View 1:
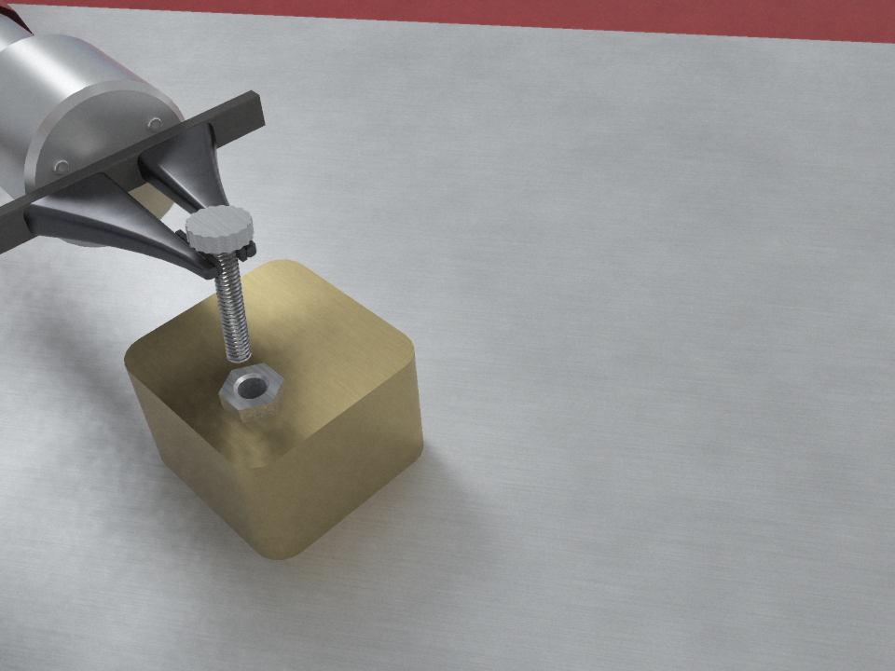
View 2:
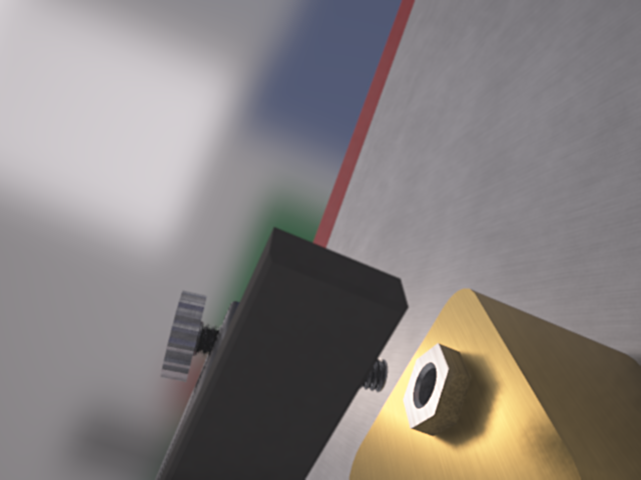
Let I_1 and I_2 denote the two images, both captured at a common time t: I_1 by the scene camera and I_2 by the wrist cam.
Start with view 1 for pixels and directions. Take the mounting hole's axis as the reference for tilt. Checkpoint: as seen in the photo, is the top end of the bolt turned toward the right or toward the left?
right

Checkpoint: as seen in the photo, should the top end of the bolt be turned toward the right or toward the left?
left

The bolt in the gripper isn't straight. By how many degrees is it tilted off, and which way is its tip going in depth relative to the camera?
7°, tip toward the camera

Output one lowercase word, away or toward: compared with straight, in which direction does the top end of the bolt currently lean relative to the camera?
away

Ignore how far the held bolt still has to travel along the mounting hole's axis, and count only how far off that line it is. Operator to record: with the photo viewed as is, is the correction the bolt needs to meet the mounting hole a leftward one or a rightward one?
Rightward

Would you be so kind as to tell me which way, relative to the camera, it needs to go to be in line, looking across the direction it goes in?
Toward the camera

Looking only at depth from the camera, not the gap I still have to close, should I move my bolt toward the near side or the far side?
Toward the near side.
